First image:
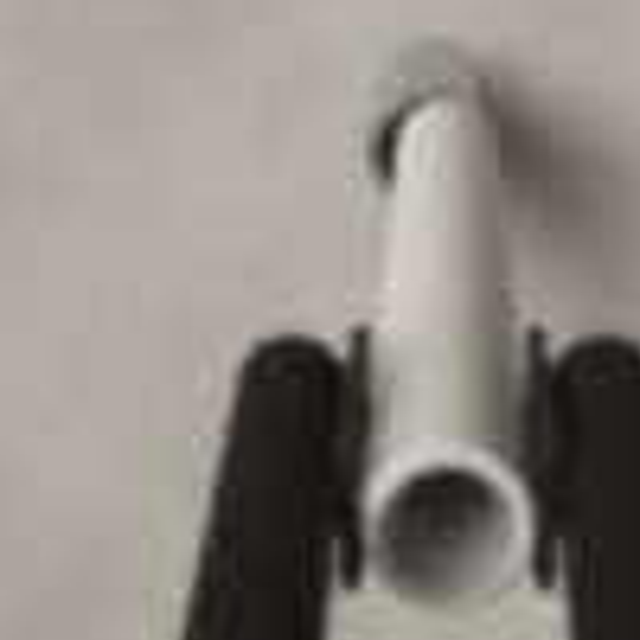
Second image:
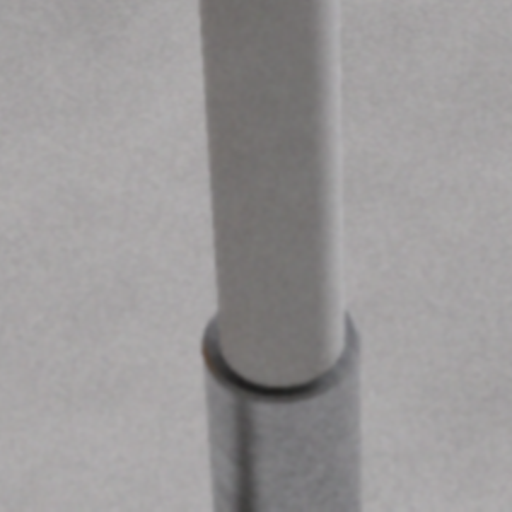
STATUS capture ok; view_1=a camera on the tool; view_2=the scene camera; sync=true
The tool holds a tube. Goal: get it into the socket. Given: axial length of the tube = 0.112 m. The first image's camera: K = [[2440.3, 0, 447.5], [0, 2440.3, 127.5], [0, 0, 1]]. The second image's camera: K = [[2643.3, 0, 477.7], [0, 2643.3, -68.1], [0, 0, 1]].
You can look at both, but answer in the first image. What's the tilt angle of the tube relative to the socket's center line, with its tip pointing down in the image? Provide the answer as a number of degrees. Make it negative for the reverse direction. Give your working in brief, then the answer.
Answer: Tip at (447, 148)
50 mm back along its center line: (447, 267)
If it were straight, that would be at (447, 267)
The difference has a component of 0.0 px up in the image
At about 11.85 px/mm, that's 0.0 / 11.85 = 0.0 mm
Its rear end leans asin(0.0 / 50) = 0° that way
Final answer: 0

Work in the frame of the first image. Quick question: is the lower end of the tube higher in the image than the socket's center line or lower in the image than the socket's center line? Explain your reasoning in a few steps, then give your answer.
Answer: Tip at (447, 148), socket at (428, 151)
Gap along the axis ≈ 2.5 mm
Pushed straight in, it lands at (447, 143)
Its miss has a component of 7.8 px up in the image
Scale that way ≈ 9.51 px/mm
Offset = 7.8 / 9.51 = 0.8 mm
Final answer: higher

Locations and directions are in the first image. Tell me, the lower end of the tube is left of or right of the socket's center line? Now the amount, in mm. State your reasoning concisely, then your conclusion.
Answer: Tip at (447, 148), socket at (428, 151)
Gap along the axis ≈ 2.5 mm
Pushed straight in, it lands at (447, 143)
Its miss has a component of 19.1 px right
Scale that way ≈ 9.7 px/mm
Offset = 19.1 / 9.7 = 2.0 mm
Final answer: right, 2.0 mm
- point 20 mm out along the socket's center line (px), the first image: (427, 192)
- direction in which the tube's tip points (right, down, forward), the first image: [0.00, -0.19, 0.98]
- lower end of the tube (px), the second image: (282, 338)
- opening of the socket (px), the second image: (281, 338)
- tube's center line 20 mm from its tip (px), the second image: (275, 163)
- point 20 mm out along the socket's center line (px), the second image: (274, 166)
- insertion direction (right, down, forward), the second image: [-0.02, 0.77, 0.64]
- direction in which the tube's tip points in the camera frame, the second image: [-0.02, 0.77, 0.64]
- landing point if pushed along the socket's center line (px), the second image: (283, 358)
